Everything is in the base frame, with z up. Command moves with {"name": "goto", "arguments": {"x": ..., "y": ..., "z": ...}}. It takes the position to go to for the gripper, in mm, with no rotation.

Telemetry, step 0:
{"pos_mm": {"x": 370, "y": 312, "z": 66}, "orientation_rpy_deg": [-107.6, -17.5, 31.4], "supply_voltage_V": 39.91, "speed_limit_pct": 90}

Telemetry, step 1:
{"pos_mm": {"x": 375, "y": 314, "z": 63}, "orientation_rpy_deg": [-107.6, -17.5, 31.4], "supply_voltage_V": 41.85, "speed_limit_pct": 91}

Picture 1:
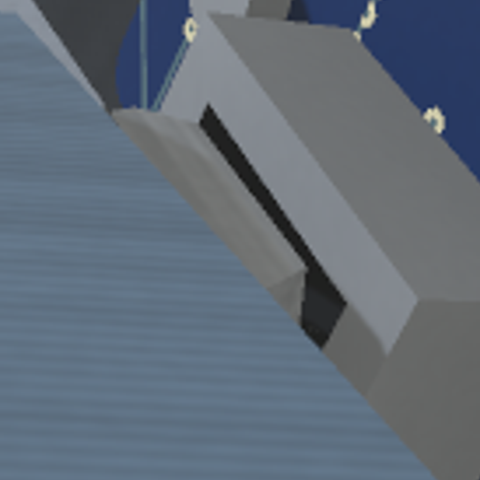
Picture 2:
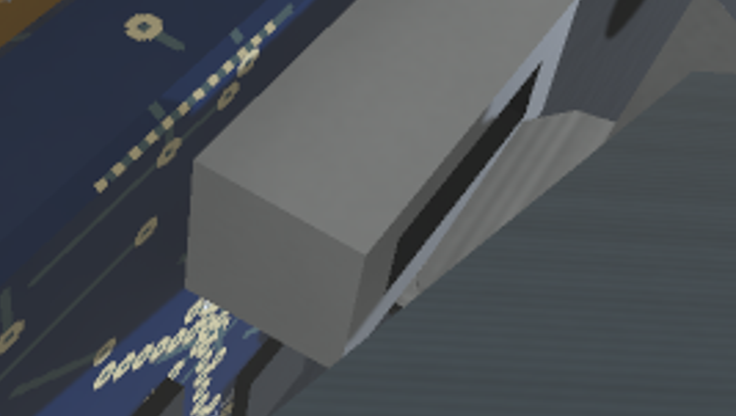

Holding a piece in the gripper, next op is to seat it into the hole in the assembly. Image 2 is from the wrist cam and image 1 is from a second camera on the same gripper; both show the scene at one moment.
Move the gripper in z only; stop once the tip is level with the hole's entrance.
{"name": "goto", "arguments": {"x": 375, "y": 314, "z": 61}}
